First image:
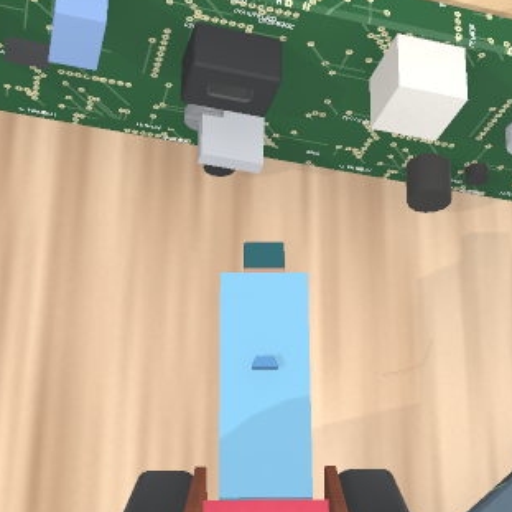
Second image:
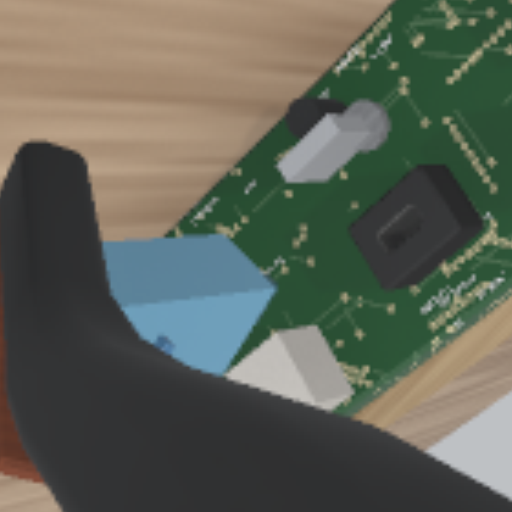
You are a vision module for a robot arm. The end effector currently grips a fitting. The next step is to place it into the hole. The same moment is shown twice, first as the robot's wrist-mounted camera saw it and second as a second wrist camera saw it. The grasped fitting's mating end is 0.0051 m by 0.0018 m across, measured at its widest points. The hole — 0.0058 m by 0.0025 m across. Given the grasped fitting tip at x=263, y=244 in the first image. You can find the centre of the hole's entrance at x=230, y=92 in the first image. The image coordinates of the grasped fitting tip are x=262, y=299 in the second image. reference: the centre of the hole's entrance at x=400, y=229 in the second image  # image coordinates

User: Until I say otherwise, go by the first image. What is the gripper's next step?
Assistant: Roll the fitting 16° clockwise, as seen from its rear end. Shift the fitting 5 mm left and 3 mm farther from the camera. Then guide it straight in.

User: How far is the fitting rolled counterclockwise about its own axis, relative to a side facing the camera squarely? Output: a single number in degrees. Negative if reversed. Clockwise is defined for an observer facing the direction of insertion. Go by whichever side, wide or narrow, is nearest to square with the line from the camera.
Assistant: 0
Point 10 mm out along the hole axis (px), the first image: x=228, y=156
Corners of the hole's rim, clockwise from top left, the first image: x=211, y=82, x=253, y=91, x=248, y=101, x=207, y=94
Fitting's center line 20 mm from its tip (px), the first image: x=265, y=396
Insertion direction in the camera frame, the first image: [0.01, -0.94, 0.33]
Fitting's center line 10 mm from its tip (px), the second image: x=190, y=309
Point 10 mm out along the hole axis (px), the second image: x=352, y=233
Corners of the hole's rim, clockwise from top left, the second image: x=377, y=235, x=412, y=204, x=424, y=222, x=388, y=253
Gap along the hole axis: 25 mm
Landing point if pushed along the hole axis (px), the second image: x=394, y=279
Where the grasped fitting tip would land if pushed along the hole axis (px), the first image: x=266, y=80

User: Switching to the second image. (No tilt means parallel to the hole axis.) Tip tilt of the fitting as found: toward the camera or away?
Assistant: As found, the tip is tilted 2° toward the camera.

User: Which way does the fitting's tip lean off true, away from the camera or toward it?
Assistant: Toward

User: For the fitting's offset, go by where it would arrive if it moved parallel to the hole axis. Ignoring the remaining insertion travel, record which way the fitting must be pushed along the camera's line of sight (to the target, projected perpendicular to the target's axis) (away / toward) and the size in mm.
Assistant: Toward, 2 mm

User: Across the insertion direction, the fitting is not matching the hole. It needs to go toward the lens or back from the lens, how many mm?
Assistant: Toward the lens, 2 mm.
